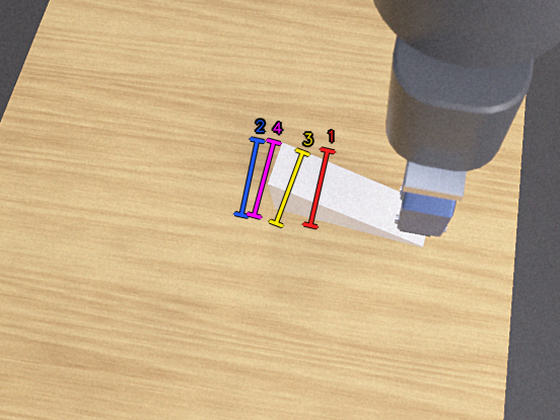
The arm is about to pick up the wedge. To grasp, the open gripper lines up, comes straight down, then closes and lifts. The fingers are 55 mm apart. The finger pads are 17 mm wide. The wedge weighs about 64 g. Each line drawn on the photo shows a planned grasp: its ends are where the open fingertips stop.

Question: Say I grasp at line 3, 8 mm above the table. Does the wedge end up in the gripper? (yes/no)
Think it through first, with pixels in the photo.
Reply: Open fingertips: [276, 223] and [302, 152]
Way in: clear.
The fingers overlap it by 34 mm from their tips.
Width at the pads: 29 mm
Once gripped, the pads press on it head-on.
Weight: about 64 g
Center of mass: [332, 194], 32 mm horizontally from the middle of where it's gripped
The pads can hold that.
Answer: yes
